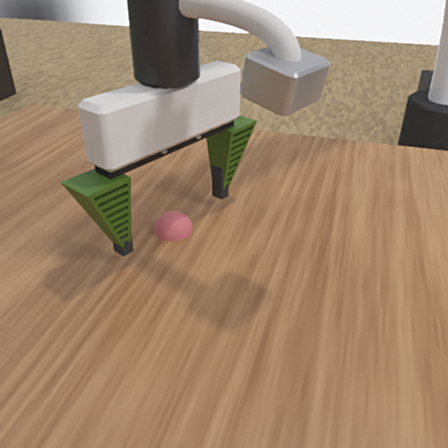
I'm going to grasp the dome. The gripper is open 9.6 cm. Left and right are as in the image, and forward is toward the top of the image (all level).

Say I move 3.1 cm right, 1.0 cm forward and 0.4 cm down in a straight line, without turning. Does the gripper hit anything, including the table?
No
